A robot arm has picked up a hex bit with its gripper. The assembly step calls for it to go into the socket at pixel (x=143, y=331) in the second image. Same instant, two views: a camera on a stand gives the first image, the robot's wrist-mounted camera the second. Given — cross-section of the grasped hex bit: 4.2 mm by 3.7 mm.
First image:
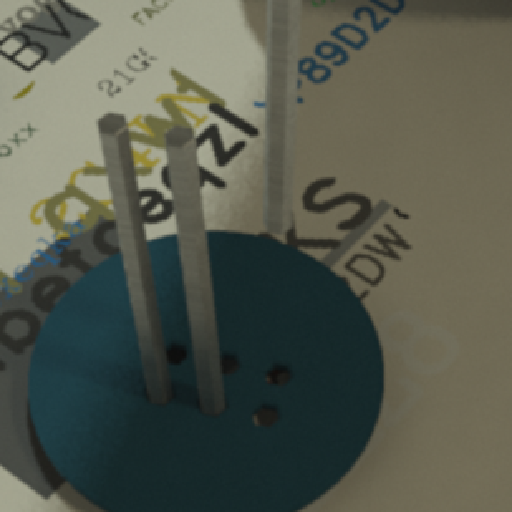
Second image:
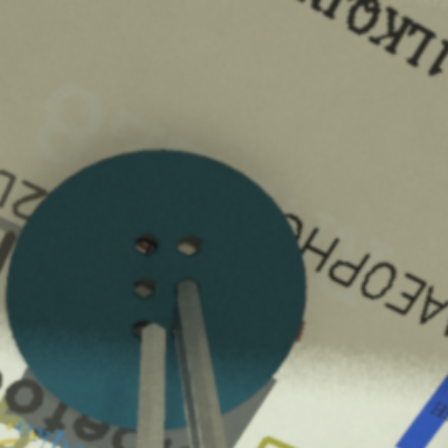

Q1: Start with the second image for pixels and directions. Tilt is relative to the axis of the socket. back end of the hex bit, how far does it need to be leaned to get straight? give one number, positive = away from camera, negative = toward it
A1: +2.3°

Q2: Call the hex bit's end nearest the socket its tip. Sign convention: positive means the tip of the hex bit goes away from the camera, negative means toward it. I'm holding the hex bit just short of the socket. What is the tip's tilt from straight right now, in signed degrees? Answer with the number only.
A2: 2.3

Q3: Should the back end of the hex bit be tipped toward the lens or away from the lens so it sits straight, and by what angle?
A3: Away from the lens, 2.3°

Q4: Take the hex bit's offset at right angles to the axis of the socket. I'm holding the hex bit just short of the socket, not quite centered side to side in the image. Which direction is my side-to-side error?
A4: Rightward.

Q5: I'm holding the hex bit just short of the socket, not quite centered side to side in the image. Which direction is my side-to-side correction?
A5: Leftward.

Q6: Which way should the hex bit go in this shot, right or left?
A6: It should go left.

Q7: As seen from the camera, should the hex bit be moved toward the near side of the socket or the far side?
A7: far

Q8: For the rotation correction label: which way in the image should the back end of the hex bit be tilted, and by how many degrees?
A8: Right, 3.4°
